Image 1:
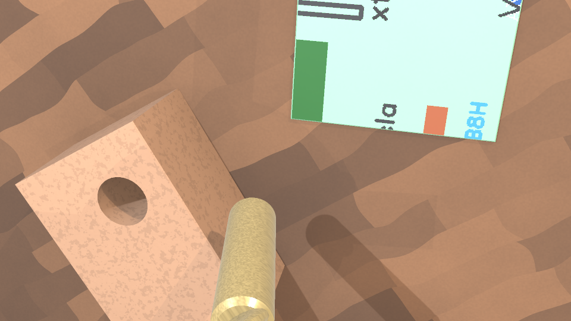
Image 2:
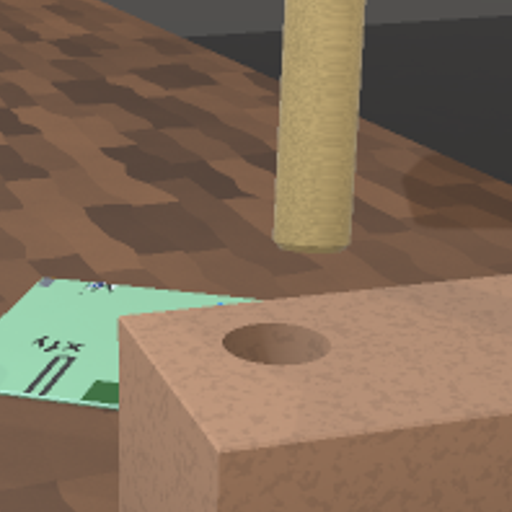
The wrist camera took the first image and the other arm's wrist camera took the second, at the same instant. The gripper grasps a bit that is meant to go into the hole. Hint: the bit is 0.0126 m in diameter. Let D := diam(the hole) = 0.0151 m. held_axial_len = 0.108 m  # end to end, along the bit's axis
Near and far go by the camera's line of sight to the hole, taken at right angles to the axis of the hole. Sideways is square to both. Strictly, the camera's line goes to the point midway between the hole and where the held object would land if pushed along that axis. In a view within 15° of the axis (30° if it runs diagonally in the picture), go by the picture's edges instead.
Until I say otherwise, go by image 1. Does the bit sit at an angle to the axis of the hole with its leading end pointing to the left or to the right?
left

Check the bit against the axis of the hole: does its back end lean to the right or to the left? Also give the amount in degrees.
right, 9 deg

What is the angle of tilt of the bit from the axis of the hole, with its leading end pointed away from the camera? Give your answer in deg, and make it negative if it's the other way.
8

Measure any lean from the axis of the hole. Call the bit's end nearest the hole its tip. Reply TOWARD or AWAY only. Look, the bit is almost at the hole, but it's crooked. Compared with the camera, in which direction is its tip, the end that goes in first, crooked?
AWAY

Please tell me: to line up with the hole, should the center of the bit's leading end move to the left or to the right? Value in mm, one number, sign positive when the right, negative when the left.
-30.5

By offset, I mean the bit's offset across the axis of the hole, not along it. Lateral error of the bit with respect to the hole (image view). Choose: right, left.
Right
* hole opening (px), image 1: (122, 201)
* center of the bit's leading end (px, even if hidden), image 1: (252, 217)
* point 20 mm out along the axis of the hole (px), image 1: (87, 235)
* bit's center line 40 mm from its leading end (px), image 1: (244, 302)
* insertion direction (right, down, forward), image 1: [0.20, -0.37, 0.91]
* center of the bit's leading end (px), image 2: (311, 249)
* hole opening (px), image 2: (276, 343)
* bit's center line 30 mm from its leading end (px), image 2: (321, 61)
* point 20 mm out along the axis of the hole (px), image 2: (283, 204)
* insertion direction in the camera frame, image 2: [0.00, 0.92, 0.40]
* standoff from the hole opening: 1.2 mm
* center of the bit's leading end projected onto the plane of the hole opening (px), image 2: (310, 256)
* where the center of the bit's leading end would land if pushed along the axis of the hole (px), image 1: (253, 215)

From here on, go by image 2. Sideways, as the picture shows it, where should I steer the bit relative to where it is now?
Further left

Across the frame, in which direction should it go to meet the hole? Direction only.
left
